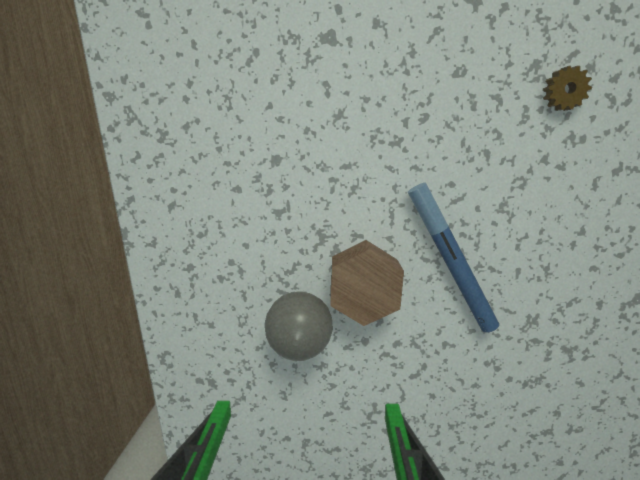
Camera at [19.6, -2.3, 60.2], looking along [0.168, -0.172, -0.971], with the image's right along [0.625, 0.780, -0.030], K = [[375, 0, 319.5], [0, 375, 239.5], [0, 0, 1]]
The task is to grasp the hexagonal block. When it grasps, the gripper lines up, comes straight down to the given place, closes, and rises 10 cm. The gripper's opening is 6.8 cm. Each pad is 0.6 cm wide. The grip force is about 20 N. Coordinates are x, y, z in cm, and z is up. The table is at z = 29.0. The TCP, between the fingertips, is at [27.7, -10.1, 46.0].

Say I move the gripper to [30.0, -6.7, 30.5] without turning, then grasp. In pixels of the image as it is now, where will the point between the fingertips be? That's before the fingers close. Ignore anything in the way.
[367, 282]

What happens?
It's held firmly, and lifts cleanly.

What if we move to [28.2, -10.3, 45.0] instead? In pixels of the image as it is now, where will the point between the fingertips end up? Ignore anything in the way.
[311, 404]

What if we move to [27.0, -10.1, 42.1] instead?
[303, 352]

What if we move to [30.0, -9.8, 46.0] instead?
[346, 441]
